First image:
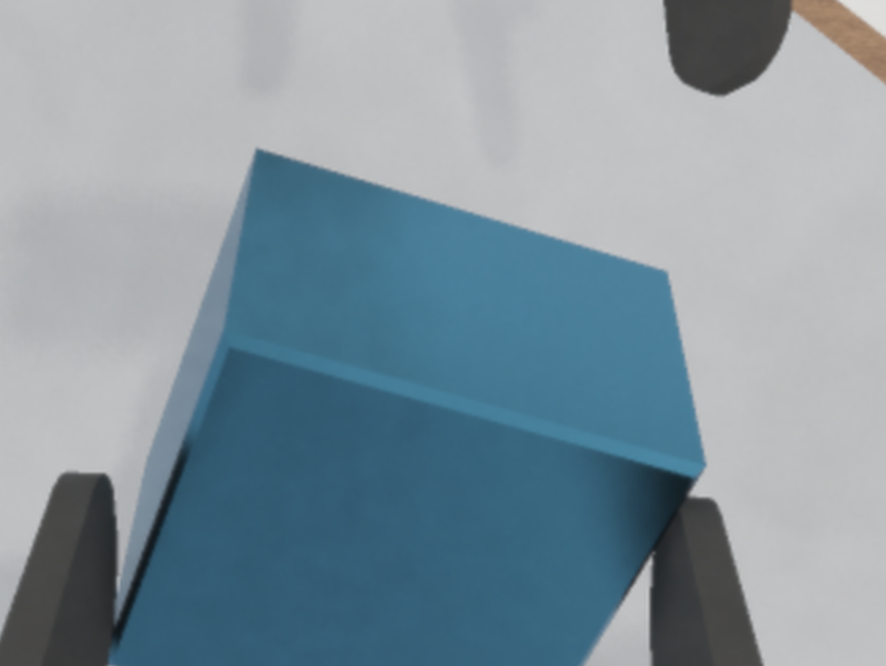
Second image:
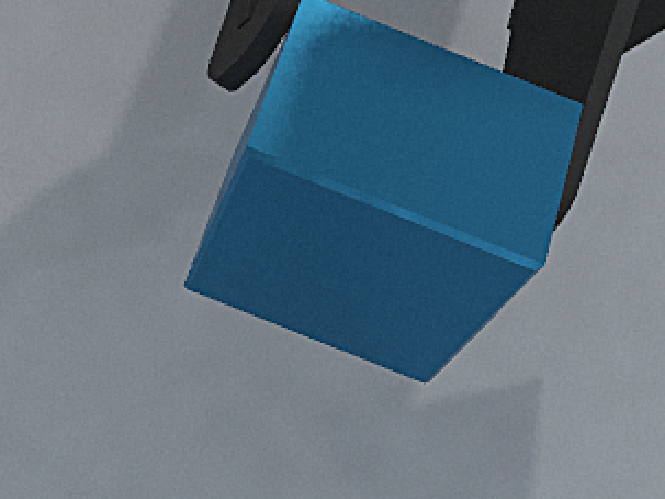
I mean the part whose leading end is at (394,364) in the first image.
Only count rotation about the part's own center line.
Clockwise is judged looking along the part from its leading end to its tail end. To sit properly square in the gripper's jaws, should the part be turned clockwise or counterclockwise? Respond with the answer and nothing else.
clockwise
